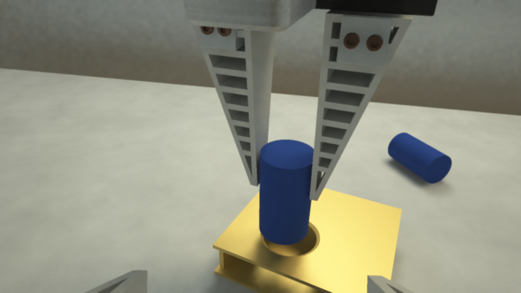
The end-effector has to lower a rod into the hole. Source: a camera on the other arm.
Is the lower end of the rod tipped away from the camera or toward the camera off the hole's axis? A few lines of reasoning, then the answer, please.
If it were straight, the rod would be seen about 49° from end-on
It's seen about 46° from end-on
Its back end leans 49 - 46 = 3° toward the camera, so its lower end points away from the camera
=> Away
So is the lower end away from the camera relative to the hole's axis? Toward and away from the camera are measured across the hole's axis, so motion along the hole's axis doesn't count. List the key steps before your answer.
Lower end at [283, 226], hole at [290, 234]
Gap along the axis ≈ 9.6 mm
Pushed straight in, it lands at [282, 238]
Its miss has a component of 4.4 px toward the camera
Scale that way ≈ 1.12 px/mm
Offset = 4.4 / 1.12 = 3.9 mm
=> No
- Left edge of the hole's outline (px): [263, 231]
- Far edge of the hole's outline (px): [291, 217]
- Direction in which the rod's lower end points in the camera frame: [-0.02, 0.87, 0.49]
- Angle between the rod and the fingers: 0°
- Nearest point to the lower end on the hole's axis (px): [291, 222]
